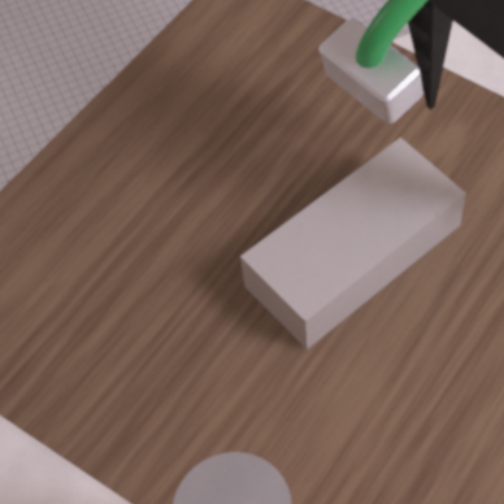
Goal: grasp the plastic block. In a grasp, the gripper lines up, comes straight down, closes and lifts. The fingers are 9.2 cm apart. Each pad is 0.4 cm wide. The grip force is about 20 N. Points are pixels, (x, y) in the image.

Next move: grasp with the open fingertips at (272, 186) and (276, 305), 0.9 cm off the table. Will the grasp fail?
Yes
